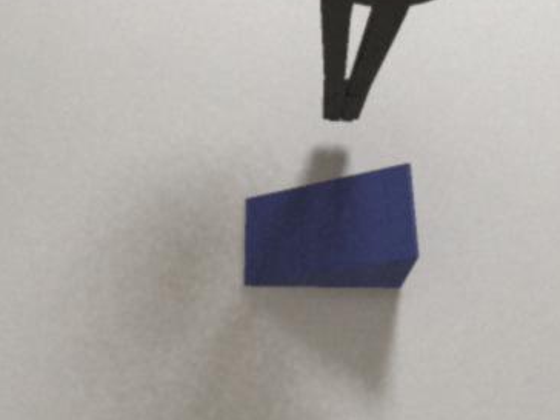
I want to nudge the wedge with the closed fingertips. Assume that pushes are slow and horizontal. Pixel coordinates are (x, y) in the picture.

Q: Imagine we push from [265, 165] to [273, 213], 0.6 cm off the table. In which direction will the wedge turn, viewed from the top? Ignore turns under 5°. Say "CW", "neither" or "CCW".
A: CCW
